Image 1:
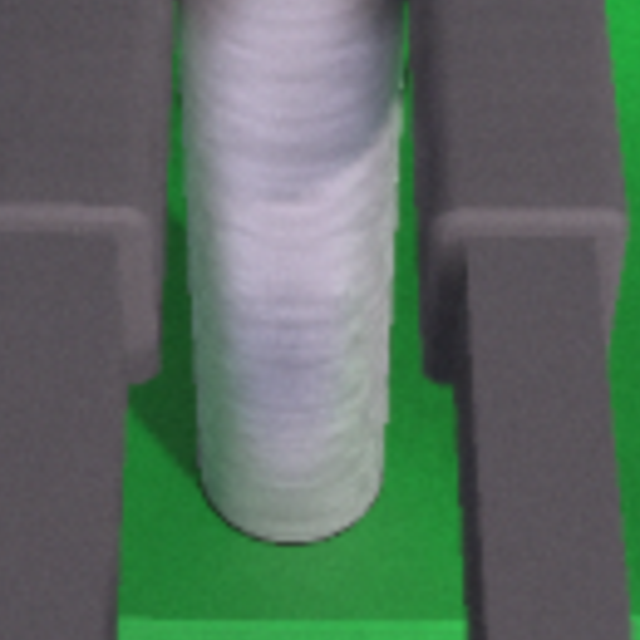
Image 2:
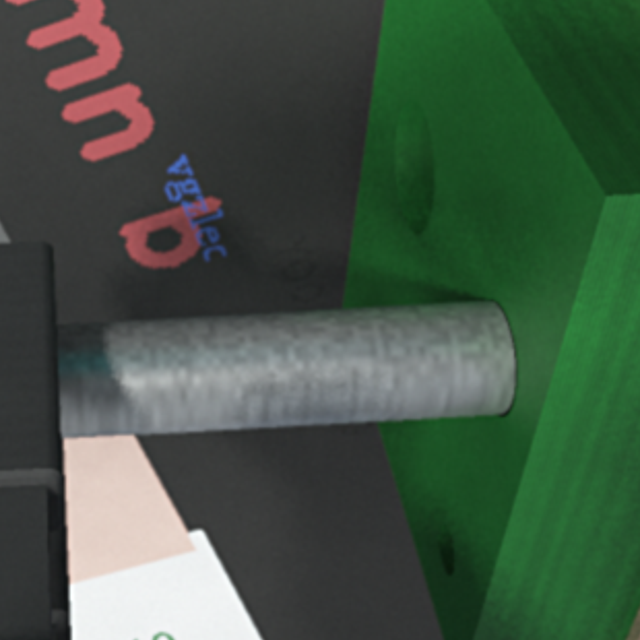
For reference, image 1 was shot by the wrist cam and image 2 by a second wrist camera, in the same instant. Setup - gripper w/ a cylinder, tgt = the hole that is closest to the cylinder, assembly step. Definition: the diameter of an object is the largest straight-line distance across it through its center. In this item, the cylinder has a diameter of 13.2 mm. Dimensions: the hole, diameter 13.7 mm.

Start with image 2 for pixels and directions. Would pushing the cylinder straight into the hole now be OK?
Yes. It's lined up and straight, so slide it straight in.
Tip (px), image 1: (291, 463)
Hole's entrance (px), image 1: (289, 465)
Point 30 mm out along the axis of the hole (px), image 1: (289, 224)
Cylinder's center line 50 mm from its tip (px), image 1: (291, 20)
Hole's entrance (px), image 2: (495, 357)
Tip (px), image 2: (494, 356)
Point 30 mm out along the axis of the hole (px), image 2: (240, 371)
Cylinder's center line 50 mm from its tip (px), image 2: (68, 380)
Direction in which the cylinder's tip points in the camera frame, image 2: [1.00, -0.05, 0.03]
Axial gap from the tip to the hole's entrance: 0.2 mm
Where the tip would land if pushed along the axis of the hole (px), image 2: (495, 356)
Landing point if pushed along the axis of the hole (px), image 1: (291, 465)
